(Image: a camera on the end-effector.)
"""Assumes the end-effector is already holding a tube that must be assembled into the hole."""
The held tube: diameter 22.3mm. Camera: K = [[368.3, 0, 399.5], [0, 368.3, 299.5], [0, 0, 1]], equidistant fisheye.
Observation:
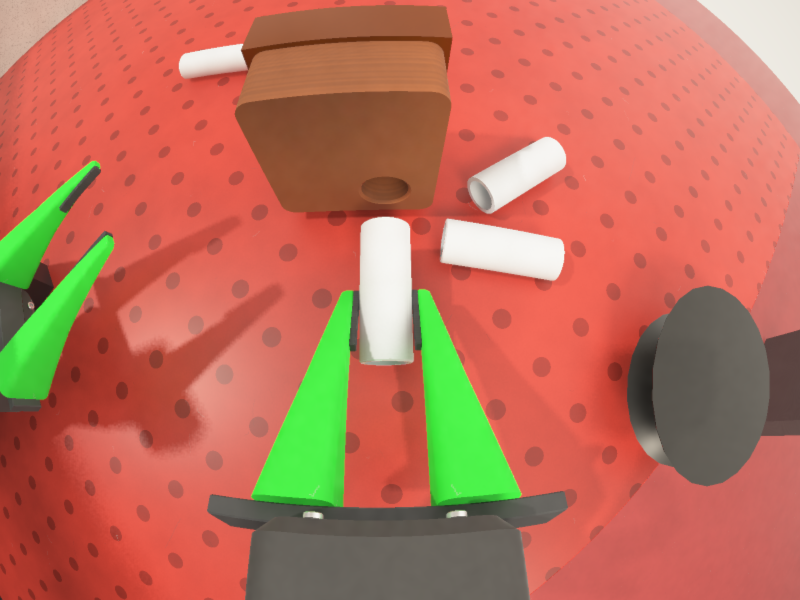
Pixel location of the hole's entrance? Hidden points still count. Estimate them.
(384, 191)
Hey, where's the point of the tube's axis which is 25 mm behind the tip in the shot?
(385, 280)
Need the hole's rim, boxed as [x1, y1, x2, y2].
[361, 178, 408, 202]
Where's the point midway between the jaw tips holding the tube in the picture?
(385, 293)
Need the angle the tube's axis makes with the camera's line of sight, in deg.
64
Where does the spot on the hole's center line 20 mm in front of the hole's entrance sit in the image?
(385, 228)
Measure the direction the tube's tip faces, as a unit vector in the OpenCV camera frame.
[-0.02, -0.97, 0.26]
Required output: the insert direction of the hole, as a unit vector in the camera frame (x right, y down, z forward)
[-0.02, -0.97, 0.26]
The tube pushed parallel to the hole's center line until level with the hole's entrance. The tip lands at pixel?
(385, 191)
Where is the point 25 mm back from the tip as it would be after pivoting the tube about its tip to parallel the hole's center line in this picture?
(385, 280)
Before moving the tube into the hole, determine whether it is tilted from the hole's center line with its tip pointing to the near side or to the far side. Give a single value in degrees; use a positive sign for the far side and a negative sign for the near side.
0
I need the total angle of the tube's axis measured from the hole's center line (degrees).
0
